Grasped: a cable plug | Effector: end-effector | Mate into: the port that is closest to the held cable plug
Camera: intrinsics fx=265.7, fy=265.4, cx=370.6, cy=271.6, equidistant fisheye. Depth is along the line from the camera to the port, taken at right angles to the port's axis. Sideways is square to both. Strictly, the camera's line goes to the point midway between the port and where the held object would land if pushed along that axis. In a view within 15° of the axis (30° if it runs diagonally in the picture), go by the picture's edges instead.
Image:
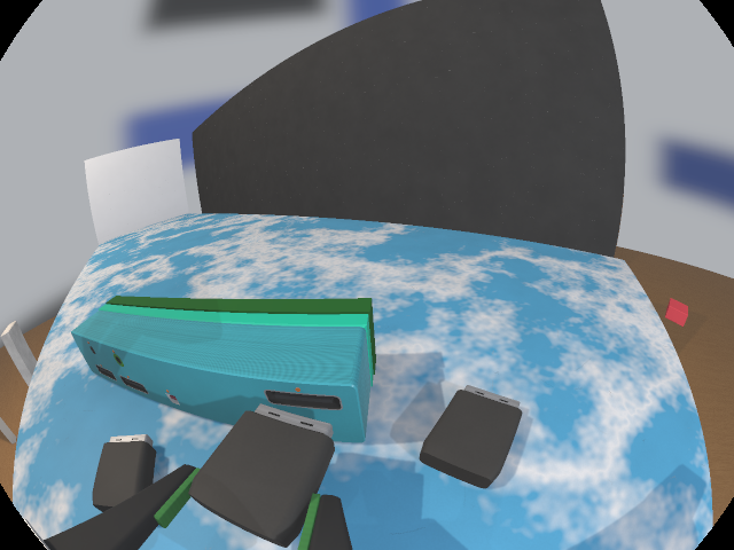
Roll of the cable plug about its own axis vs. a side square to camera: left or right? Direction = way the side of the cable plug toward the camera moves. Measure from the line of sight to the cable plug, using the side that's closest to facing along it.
left
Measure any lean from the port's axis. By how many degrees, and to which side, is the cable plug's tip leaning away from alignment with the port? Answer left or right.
9 degrees, right
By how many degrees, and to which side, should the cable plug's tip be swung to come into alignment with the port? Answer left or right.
9 degrees, left
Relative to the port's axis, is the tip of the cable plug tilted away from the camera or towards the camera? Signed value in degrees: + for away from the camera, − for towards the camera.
0
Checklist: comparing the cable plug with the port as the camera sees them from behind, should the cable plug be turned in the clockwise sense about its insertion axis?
No
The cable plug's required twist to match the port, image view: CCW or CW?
CCW
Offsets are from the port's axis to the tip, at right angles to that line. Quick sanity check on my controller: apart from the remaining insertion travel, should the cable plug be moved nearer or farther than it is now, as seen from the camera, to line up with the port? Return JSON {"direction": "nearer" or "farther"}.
{"direction": "nearer"}
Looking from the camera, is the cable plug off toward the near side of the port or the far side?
Far side
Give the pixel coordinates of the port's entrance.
(301, 400)
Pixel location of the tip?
(295, 419)
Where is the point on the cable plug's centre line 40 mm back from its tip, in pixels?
(243, 505)
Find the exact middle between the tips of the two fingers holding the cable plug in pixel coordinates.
(254, 487)
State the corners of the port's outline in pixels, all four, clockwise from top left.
(264, 390), (338, 396), (341, 409), (270, 402)
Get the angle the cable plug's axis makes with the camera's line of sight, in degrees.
59°
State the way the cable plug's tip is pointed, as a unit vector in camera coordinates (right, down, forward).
[0.22, -0.32, 0.92]
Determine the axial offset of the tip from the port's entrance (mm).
8.9 mm
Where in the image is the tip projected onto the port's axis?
(296, 417)
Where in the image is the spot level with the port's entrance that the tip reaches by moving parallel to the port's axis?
(300, 402)
